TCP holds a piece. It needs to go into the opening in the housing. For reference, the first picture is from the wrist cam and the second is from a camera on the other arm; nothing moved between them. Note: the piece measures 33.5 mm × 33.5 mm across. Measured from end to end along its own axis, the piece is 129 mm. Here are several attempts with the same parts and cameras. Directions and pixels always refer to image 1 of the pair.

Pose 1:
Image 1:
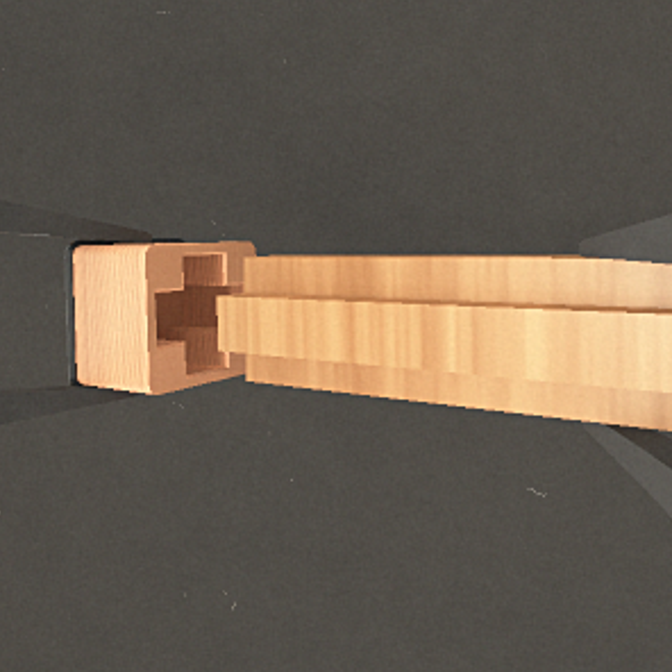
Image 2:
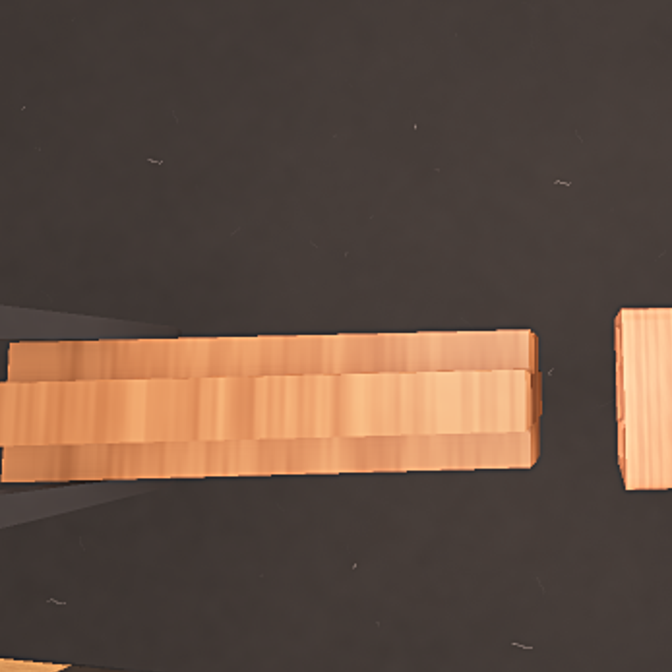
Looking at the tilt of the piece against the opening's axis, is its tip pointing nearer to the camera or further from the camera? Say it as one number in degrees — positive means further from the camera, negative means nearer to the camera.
0

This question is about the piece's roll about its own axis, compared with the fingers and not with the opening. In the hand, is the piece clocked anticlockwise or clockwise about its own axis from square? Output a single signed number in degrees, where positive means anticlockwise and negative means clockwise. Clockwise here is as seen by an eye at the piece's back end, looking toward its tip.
0

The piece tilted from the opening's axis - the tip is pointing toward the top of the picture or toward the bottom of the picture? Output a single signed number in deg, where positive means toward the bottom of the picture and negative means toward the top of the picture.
0

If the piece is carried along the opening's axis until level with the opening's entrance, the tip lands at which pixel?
[206, 313]

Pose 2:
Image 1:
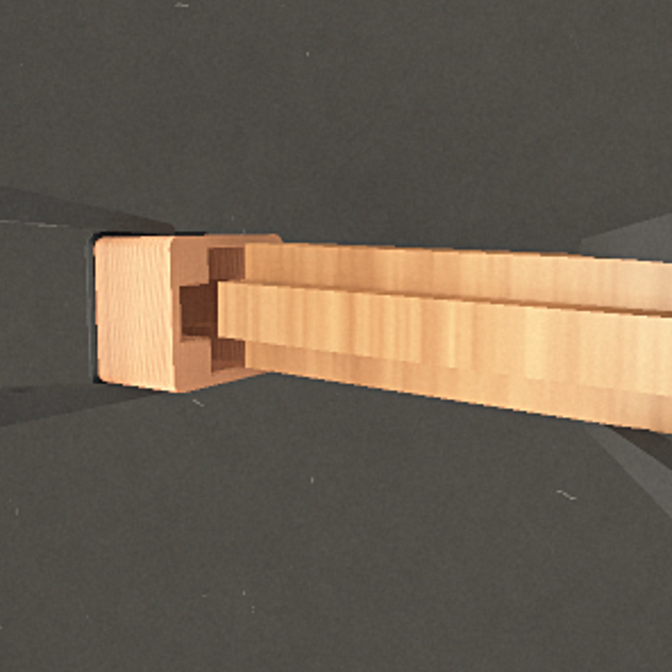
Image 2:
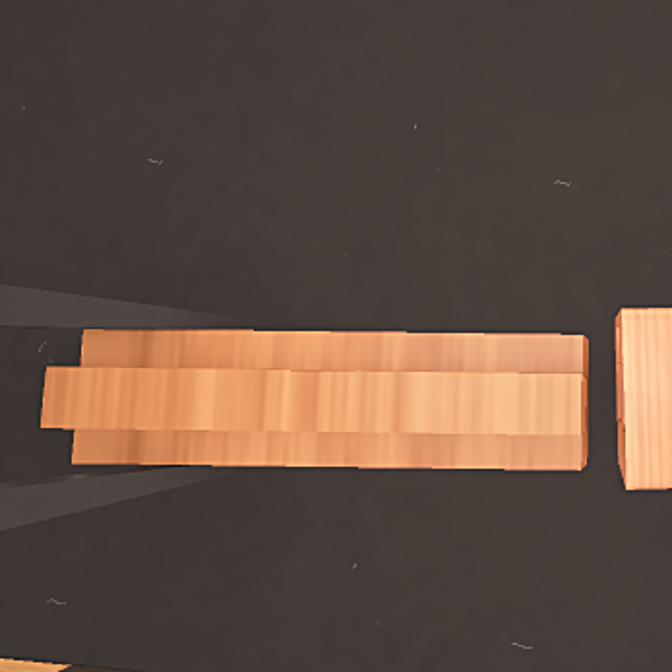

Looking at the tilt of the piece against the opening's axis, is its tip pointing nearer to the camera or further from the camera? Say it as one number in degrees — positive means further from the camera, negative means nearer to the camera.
-1

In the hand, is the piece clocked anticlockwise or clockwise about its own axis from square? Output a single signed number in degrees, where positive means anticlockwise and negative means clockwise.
0

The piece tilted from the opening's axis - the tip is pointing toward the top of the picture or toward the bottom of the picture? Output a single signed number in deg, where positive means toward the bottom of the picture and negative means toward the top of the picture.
-2

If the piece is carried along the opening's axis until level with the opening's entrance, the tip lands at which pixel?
[239, 301]

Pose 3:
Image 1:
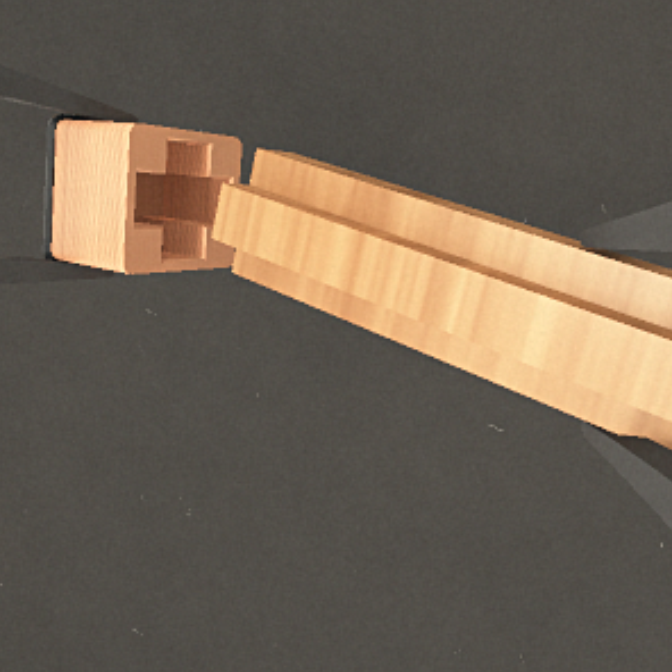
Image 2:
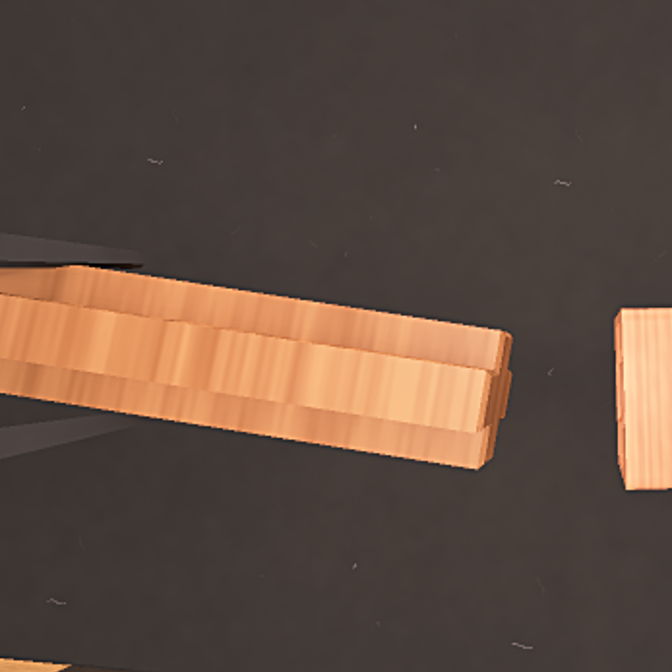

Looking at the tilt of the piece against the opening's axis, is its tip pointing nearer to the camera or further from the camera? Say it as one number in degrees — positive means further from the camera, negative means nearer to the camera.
-2

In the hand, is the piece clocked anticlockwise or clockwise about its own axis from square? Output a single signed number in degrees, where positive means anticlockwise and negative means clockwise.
0

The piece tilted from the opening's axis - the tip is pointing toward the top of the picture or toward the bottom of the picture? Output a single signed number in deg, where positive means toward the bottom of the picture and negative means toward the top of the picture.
-10

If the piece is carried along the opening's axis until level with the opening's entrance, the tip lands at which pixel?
[179, 200]

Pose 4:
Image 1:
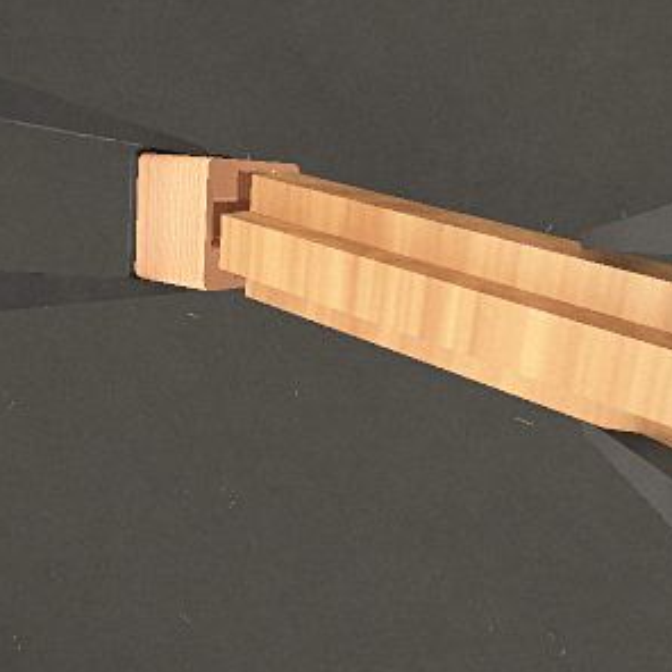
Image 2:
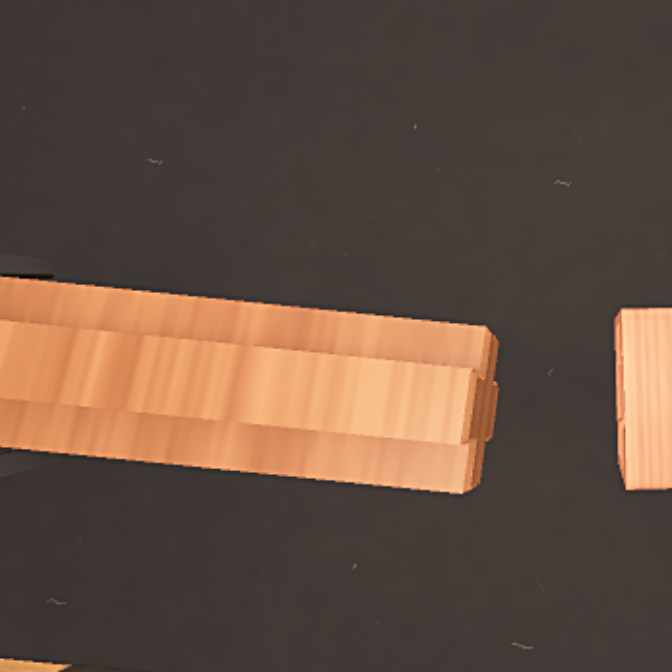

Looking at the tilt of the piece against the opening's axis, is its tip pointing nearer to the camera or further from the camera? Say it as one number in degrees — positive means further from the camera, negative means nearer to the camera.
-1

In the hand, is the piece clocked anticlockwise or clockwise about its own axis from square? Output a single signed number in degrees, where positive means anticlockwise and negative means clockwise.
7

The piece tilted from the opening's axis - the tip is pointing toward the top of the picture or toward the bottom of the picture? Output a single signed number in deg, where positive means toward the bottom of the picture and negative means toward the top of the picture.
-7

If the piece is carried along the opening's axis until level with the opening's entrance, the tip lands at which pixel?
[189, 221]

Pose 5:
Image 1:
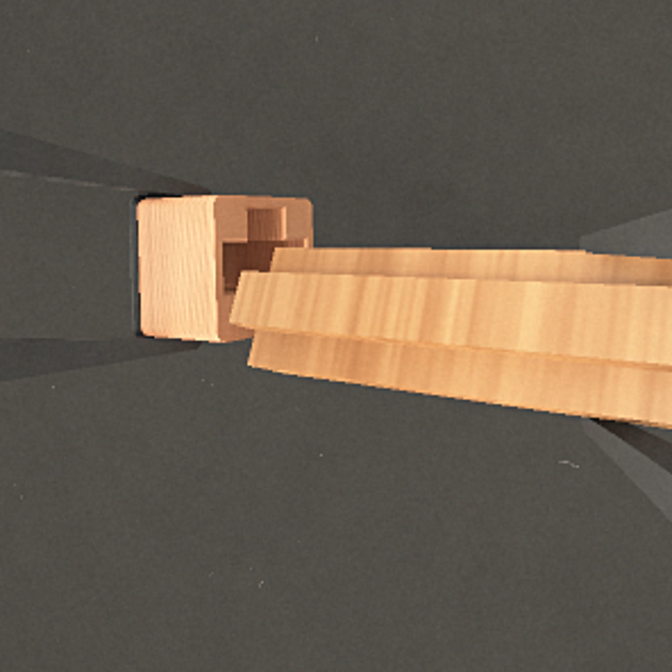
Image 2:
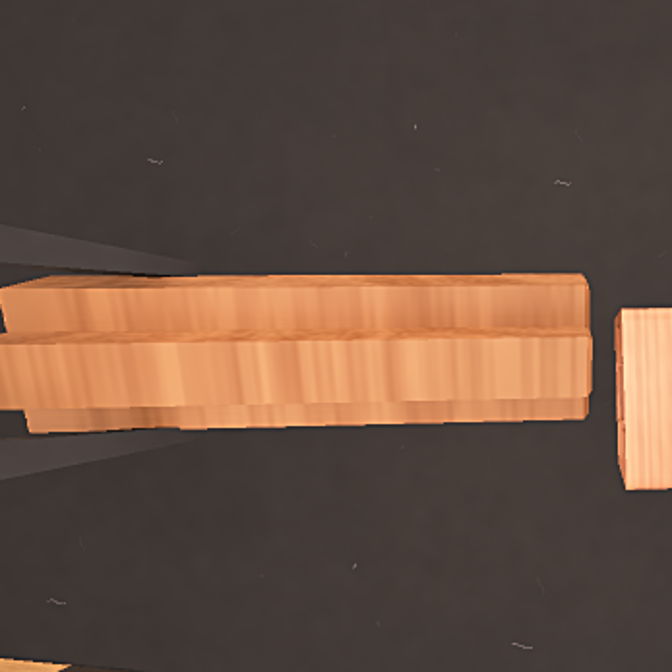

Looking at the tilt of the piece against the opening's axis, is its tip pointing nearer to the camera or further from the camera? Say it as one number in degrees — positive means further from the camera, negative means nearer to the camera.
4

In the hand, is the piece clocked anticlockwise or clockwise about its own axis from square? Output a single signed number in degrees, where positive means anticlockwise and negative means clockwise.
-19

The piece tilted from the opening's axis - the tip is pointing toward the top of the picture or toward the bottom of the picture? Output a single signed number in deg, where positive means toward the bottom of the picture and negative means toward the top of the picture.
-1

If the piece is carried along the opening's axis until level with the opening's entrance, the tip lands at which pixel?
[256, 309]

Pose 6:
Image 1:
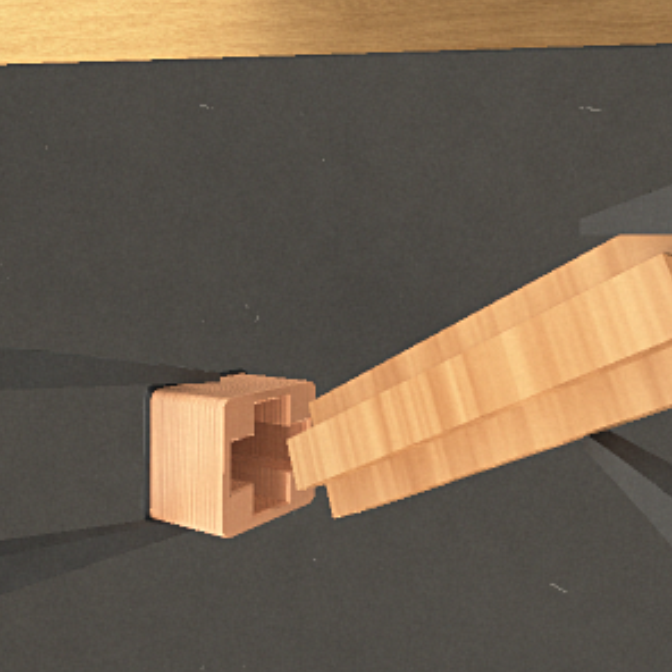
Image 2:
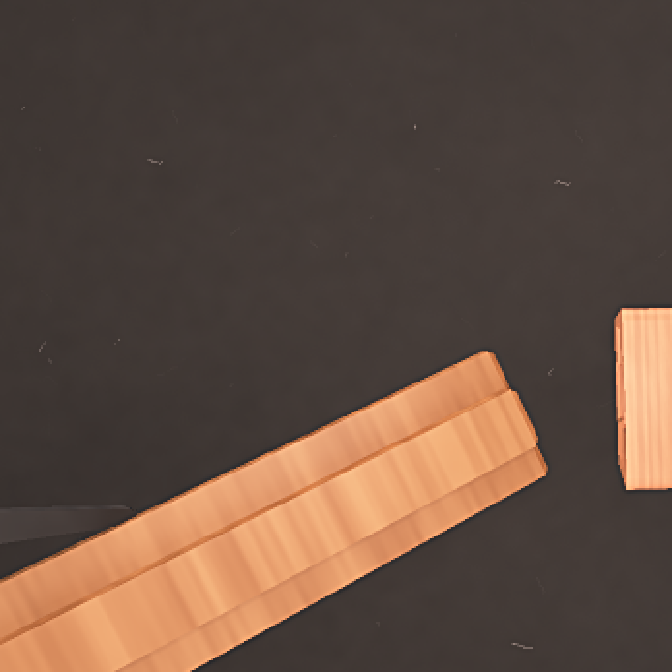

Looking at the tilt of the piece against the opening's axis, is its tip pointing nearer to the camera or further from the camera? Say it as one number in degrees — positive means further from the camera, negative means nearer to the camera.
22

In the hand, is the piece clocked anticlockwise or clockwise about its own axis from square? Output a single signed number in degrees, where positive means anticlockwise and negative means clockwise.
-5

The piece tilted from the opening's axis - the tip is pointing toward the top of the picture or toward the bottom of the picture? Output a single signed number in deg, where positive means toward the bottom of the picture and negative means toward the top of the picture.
19

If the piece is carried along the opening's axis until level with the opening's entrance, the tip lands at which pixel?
[271, 445]
